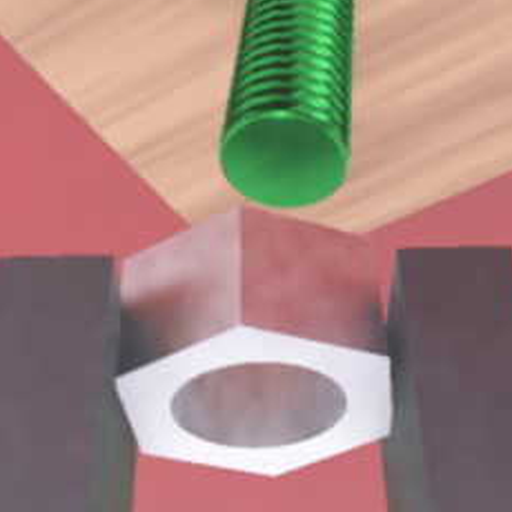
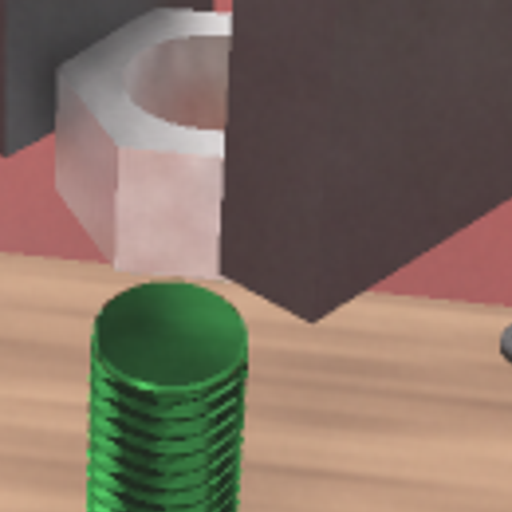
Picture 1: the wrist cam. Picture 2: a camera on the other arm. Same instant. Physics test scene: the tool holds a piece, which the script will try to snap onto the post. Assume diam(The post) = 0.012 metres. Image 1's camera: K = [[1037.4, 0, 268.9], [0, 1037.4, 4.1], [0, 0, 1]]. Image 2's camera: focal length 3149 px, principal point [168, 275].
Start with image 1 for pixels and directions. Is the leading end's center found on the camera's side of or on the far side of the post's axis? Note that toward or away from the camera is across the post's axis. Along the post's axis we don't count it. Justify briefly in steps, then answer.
Image 1: leading end at [256, 286], post at [283, 164]
Image 2: leading end at [209, 205], post at [169, 332]
Let g be the gap along the axis, d the offset away from image 1's camera, and s the offset to the right in image 1
s ≈ -1.1 mm
In image 1 it looks 9.9 mm out along the axis: 0.68 g + 0.73 d + 0.01 s = 9.9
In image 2 it looks 2.4 mm across the axis (right is positive): 0.71 d - 0.7 s = 2.4
Solving: g = 12.1 mm, d = 2.3 mm
Answer: Far side
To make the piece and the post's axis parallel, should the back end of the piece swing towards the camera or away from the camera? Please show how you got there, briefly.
Leading end at [256, 286]
10 mm back along its center line: [259, 405]
If it were straight, that would be at [242, 394]
The difference has a component of 10.2 px away from the camera
At about 8.43 px/mm, that's 10.2 / 8.43 = 1.2 mm
Its back end leans asin(1.2 / 10) = 7° that way, so its leading end points towards the camera
Answer: Towards
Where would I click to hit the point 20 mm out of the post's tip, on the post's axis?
[262, 352]
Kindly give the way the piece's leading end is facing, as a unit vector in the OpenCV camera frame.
[-0.03, -0.66, 0.75]
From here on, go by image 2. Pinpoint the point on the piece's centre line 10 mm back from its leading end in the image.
[215, 84]
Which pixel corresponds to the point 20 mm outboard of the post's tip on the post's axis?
[178, 128]
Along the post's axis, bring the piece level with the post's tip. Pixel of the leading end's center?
[203, 325]
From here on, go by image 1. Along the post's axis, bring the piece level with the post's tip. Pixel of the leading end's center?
[269, 182]
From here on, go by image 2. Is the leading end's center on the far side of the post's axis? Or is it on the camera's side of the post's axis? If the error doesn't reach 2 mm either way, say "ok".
ok
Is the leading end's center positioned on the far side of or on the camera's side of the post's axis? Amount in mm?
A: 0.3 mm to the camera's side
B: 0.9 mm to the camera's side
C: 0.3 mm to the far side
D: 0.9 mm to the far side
D
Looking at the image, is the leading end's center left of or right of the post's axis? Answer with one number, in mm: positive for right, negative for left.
2.4
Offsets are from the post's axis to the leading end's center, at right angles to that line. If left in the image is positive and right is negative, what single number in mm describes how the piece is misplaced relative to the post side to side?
-2.4 mm
